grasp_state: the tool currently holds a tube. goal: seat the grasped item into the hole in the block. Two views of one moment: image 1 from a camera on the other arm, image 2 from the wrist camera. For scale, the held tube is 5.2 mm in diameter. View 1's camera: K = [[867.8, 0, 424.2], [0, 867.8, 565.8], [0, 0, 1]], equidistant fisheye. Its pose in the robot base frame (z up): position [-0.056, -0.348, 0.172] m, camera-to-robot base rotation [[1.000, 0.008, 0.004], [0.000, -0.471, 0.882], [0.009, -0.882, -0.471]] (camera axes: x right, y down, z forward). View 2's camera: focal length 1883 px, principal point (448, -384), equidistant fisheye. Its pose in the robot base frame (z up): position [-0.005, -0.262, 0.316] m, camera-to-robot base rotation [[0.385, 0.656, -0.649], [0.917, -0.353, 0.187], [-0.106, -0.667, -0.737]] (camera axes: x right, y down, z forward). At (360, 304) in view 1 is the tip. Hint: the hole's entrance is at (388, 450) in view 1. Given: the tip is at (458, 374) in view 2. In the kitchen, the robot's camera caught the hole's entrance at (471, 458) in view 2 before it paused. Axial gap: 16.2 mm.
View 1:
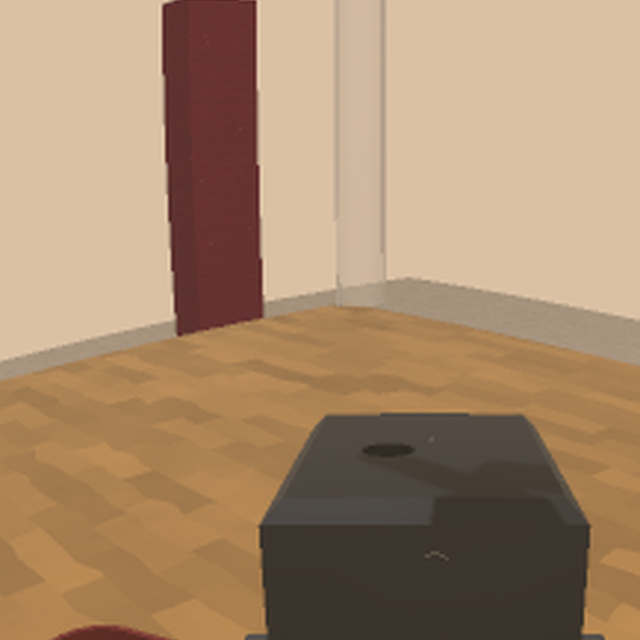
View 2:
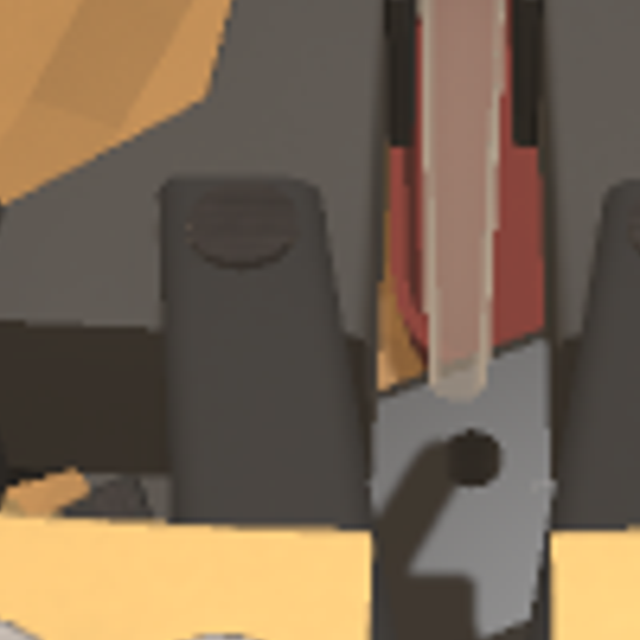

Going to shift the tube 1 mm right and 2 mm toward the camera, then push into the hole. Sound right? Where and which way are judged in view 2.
Yes. It's already straight, so go ahead.
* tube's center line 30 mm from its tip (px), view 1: (359, 31)
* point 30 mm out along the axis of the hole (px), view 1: (386, 177)
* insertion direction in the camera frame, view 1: [0.00, 0.93, 0.37]
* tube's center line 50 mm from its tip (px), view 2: (461, 92)
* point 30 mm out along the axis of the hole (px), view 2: (474, 338)
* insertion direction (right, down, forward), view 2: [0.00, 0.71, 0.70]
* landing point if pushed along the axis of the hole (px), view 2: (457, 435)
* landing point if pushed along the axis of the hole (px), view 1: (363, 450)

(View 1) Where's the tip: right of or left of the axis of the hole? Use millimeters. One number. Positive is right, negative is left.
-3
